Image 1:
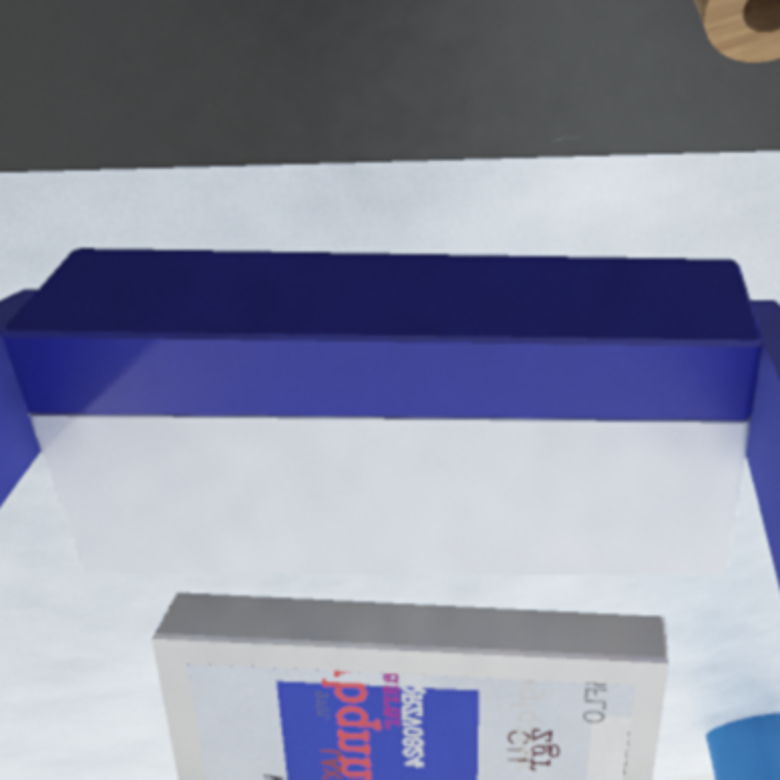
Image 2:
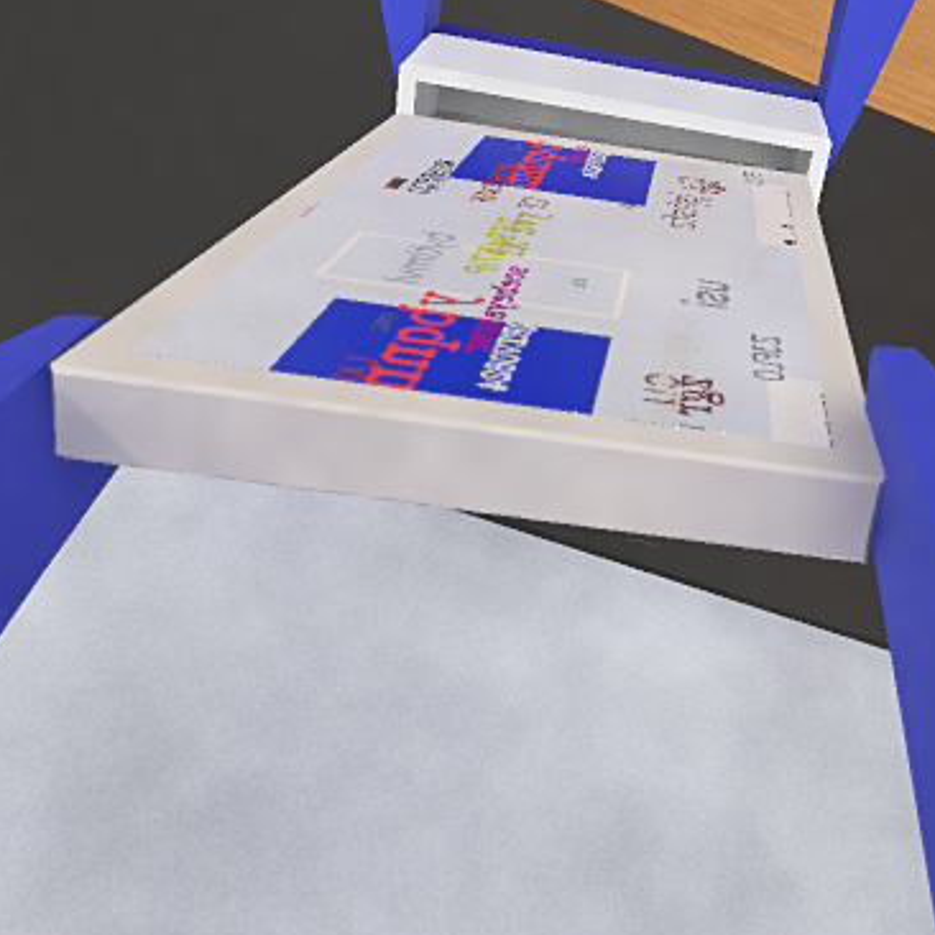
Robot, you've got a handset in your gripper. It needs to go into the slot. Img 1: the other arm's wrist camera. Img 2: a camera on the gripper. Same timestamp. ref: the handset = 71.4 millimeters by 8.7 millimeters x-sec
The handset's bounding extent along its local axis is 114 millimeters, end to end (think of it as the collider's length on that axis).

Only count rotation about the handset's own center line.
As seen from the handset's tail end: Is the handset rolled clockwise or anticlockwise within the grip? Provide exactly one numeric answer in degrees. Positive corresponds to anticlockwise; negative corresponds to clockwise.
-6

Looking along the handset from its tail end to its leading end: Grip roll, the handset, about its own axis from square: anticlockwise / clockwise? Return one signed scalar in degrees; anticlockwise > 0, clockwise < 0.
-6
